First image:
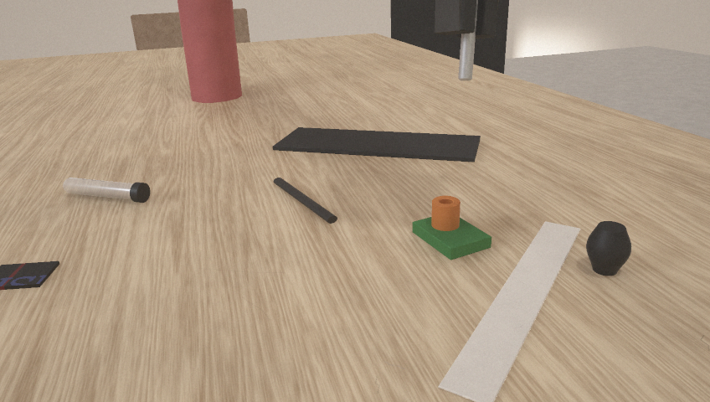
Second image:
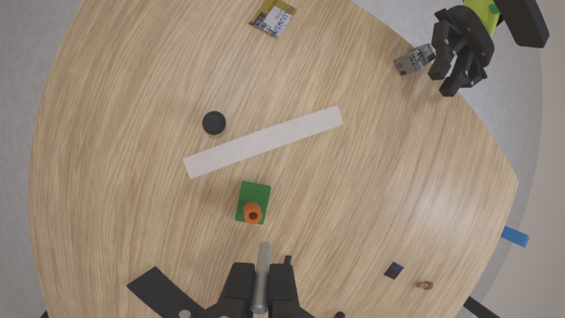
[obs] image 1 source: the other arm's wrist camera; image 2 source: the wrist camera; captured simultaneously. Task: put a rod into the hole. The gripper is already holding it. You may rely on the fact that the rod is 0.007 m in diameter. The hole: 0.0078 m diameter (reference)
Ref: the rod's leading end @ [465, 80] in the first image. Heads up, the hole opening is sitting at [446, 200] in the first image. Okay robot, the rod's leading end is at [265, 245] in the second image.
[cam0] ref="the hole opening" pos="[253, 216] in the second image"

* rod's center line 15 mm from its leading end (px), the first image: [467, 50]
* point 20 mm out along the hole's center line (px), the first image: [447, 168]
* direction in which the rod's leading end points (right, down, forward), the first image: [-0.04, 0.98, 0.17]
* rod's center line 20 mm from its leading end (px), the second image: [263, 269]
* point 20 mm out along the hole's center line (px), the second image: [255, 225]
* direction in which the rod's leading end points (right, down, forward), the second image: [0.00, -0.27, 0.96]
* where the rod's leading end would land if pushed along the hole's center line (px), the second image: [254, 204]
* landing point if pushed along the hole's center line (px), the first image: [459, 207]
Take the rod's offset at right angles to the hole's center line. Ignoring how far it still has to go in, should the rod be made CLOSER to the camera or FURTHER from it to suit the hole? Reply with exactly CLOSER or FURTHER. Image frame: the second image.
FURTHER
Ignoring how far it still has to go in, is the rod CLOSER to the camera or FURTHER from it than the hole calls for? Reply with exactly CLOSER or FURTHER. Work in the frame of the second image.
CLOSER
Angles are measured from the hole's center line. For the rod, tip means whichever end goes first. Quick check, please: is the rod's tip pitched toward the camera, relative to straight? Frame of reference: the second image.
Yes
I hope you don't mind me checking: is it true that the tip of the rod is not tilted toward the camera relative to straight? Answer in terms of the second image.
No
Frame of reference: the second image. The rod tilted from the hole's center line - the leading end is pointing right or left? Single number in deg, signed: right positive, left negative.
13
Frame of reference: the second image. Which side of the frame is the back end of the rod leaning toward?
Left
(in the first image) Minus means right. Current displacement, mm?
-7.7 mm
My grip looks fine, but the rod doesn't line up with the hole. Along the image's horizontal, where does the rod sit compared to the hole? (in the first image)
To the right of it.
